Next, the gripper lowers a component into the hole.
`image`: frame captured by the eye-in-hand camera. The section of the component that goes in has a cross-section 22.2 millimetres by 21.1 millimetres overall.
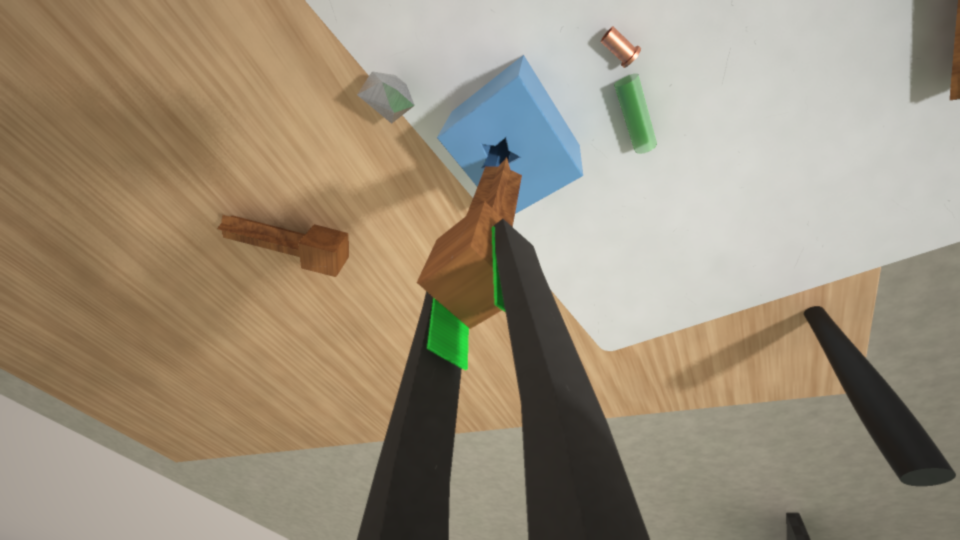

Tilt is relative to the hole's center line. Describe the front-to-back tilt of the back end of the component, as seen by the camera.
Leaning toward the camera
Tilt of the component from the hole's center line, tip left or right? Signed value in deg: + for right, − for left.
+2
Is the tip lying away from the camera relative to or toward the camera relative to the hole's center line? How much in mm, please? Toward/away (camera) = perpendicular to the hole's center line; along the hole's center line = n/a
away, 5 mm
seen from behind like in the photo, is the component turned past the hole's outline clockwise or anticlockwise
anticlockwise
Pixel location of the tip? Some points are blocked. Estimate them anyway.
(502, 175)
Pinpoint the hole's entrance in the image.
(498, 157)
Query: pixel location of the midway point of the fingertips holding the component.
(480, 261)
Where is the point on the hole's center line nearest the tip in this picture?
(496, 166)
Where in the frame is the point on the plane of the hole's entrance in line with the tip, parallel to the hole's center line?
(504, 165)
